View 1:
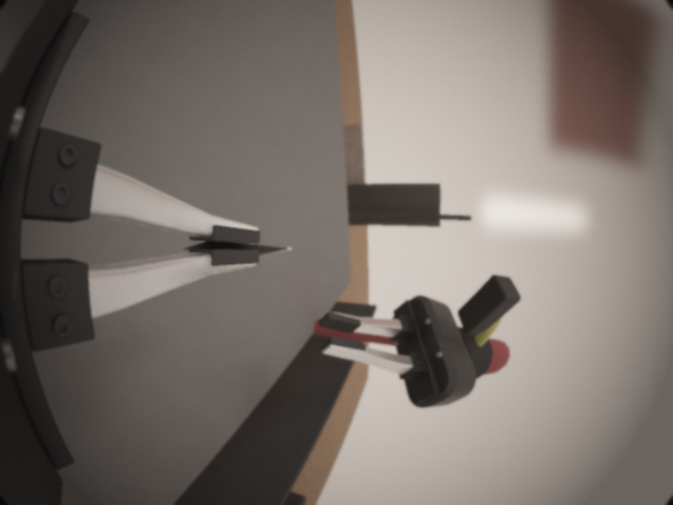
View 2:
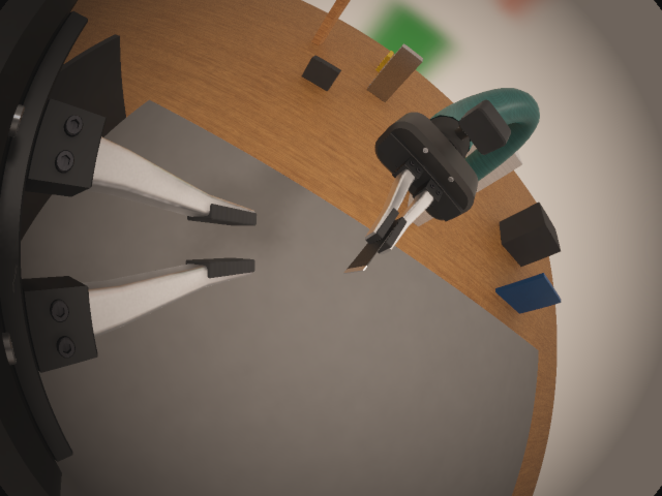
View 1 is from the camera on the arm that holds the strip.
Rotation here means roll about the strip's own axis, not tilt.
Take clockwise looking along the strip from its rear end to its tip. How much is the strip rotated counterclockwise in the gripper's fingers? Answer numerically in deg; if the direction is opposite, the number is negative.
13
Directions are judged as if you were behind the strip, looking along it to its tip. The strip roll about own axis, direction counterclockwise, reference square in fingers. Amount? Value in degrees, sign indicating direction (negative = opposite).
13
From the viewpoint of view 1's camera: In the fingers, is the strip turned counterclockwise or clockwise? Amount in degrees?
counterclockwise, 13°
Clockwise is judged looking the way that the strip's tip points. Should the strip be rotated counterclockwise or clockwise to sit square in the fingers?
clockwise
